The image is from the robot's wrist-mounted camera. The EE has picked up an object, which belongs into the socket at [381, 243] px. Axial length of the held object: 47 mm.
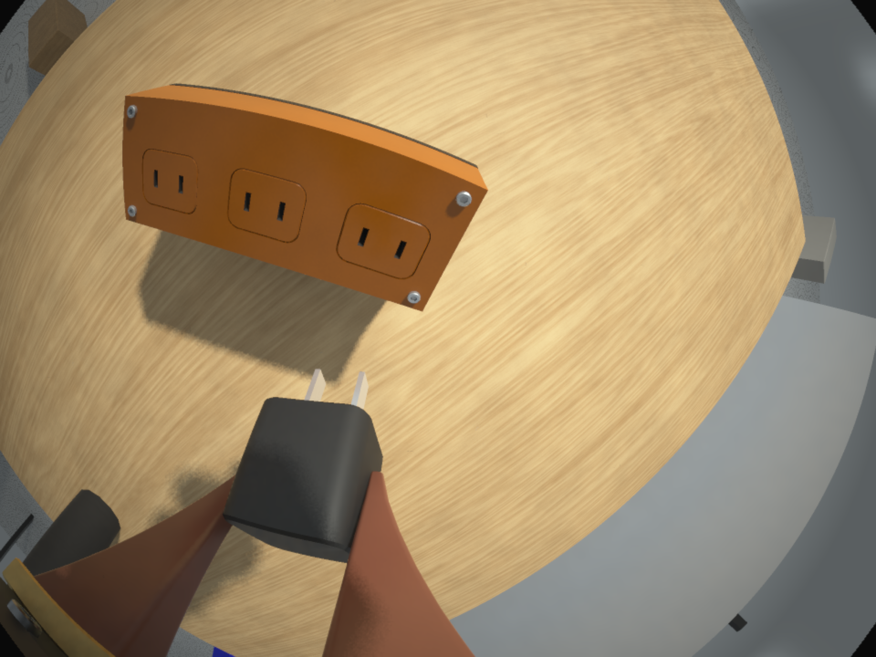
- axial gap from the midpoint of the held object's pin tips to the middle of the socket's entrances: 38.0 mm
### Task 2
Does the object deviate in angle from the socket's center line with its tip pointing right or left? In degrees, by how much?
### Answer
3.3° right
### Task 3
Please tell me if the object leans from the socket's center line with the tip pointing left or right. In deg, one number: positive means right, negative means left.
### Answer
+3.3
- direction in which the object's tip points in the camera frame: [0.04, -0.66, 0.75]
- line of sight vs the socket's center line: 29.0°
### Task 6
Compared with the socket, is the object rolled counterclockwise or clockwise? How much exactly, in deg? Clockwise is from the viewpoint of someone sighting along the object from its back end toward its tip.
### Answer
23.8° counterclockwise
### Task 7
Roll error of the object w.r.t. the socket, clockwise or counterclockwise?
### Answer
counterclockwise
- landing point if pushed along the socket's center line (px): (362, 293)
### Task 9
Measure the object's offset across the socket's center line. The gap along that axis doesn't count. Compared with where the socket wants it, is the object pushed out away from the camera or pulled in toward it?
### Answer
Pushed out
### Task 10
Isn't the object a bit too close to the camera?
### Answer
No
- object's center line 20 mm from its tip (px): (324, 439)
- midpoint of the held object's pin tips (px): (342, 376)
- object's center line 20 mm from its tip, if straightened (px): (329, 441)
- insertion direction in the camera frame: [-0.01, -0.68, 0.73]
